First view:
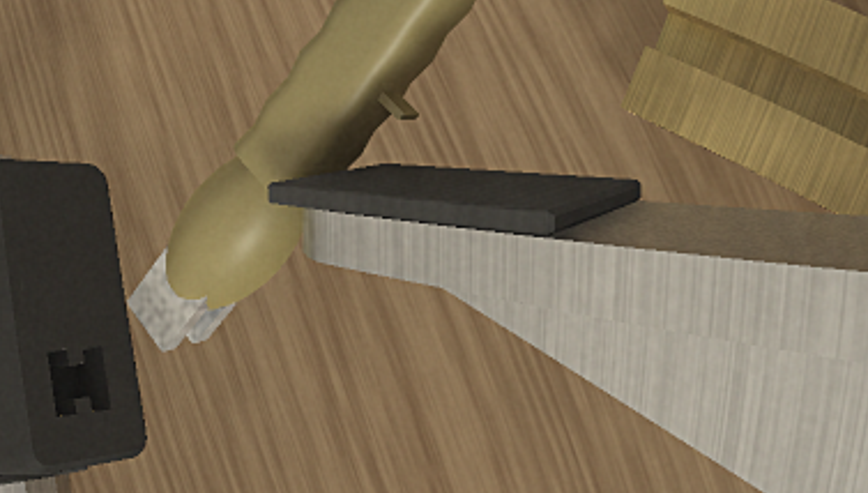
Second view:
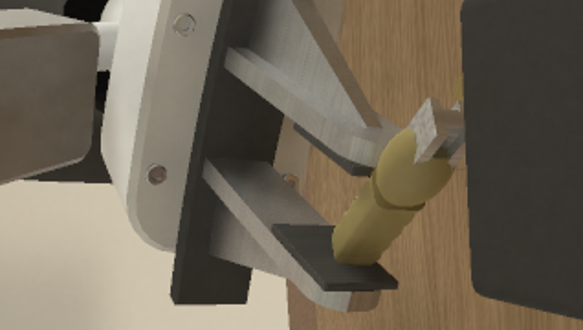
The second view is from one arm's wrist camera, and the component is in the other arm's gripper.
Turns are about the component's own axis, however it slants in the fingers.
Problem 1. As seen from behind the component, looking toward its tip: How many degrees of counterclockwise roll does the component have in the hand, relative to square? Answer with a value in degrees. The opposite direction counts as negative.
-7
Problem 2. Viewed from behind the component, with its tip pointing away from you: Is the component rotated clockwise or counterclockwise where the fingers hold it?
Clockwise
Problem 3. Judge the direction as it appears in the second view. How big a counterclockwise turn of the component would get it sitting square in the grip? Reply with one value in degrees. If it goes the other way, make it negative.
-7
